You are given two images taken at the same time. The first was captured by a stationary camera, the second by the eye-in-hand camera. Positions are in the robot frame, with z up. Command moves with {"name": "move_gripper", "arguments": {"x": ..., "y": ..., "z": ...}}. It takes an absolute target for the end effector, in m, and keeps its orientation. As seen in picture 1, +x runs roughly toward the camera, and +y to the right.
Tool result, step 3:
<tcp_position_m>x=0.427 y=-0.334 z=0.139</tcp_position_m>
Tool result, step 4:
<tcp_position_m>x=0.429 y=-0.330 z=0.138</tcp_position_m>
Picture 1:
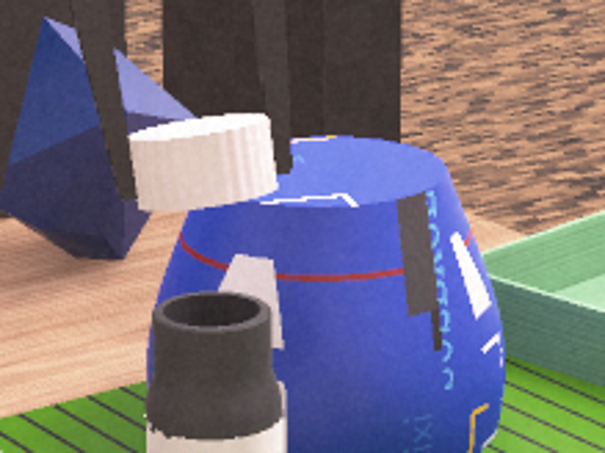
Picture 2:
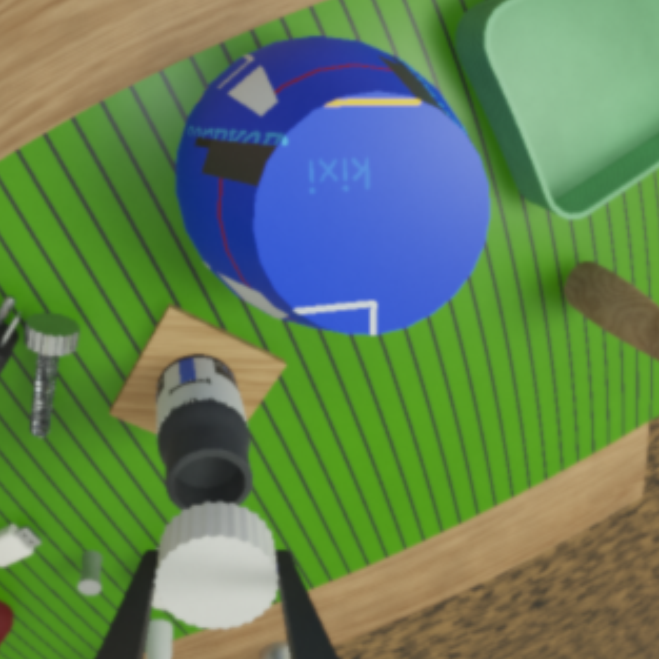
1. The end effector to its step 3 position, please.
{"name": "move_gripper", "arguments": {"x": 0.427, "y": -0.334, "z": 0.139}}
